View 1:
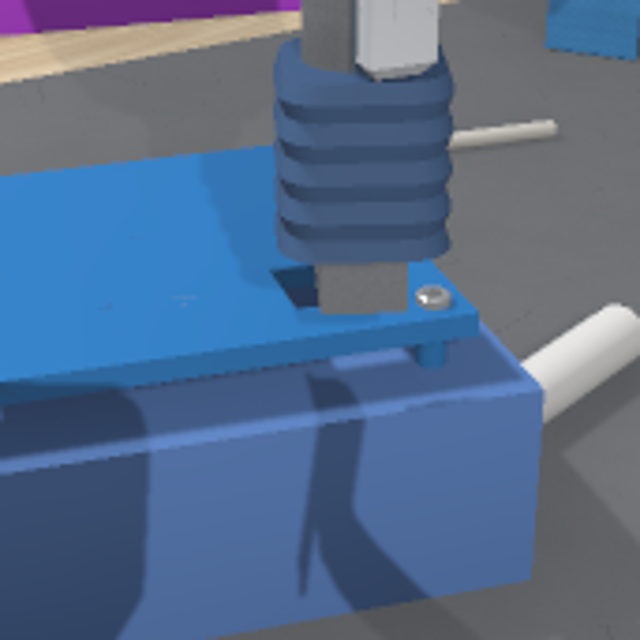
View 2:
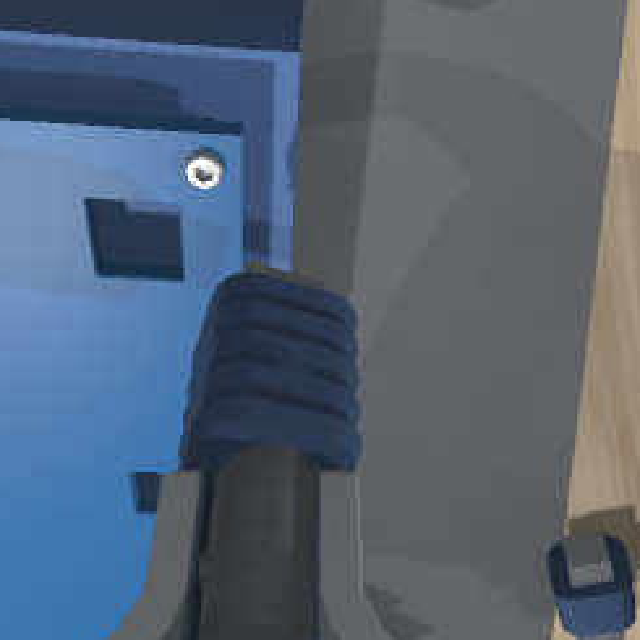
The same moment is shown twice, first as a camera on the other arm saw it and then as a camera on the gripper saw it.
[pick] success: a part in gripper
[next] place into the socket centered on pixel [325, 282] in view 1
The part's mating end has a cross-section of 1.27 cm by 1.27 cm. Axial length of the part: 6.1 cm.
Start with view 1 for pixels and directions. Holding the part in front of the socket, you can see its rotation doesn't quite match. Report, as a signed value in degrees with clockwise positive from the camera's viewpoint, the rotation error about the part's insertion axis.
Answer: +15 degrees
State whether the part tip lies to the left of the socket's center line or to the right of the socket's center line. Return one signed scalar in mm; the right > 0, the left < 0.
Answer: +5
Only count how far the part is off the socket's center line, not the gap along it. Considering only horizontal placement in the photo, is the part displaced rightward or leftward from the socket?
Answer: It's displaced rightward.
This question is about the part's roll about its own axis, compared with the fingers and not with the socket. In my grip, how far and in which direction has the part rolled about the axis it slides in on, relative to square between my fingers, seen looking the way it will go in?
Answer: 19° clockwise
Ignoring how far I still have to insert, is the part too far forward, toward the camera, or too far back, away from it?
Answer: It's too far forward.
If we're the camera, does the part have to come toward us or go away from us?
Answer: away from us
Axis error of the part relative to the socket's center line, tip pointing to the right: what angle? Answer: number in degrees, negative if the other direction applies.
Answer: +1
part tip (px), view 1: (360,294)
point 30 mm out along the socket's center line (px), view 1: (328,110)
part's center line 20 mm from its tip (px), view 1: (361,171)
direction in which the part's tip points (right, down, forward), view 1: [0.03, 0.92, 0.39]
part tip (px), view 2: (275,300)
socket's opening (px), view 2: (136,241)
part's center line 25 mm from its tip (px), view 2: (268,416)
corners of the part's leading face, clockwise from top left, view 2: (248,260), (323,281), (299,336), (228,317)
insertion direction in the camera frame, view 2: [0.01, -0.74, 0.67]
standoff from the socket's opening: 9 mm
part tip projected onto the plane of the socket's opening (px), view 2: (277,264)
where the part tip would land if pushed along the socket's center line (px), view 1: (359,350)
